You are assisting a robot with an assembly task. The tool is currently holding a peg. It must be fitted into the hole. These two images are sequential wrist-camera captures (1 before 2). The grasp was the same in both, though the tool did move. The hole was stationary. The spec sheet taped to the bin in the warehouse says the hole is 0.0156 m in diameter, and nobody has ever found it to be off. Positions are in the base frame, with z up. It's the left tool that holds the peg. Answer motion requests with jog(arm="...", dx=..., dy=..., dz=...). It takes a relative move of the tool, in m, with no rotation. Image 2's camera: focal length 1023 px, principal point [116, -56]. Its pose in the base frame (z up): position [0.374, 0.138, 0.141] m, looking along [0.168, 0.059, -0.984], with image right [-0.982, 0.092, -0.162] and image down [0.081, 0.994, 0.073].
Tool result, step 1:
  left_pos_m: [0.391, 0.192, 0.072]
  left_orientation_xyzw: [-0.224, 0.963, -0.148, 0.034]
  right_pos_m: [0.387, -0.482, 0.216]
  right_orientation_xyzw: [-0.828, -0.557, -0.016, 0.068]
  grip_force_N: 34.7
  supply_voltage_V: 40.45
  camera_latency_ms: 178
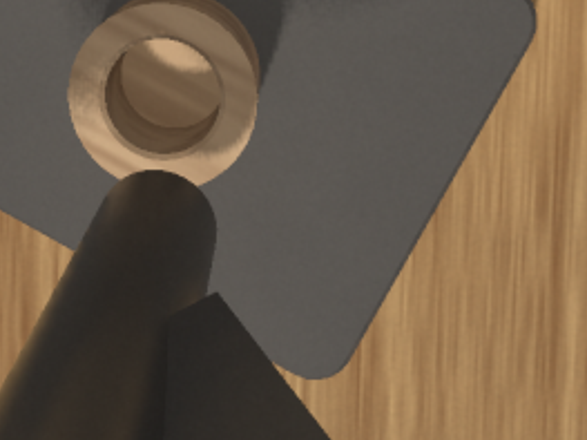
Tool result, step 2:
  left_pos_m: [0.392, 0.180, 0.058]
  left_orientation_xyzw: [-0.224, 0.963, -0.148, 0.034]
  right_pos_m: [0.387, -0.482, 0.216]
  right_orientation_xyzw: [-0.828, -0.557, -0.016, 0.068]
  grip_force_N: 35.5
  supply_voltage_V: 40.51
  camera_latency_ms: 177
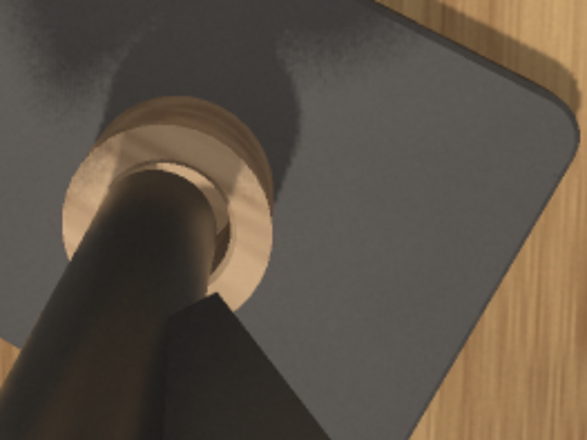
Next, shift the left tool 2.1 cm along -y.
jog(arm="left", dx=0.000, dy=-0.021, dz=0.000)

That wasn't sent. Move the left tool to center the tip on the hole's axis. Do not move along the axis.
jog(arm="left", dx=-0.001, dy=0.001, dz=0.000)
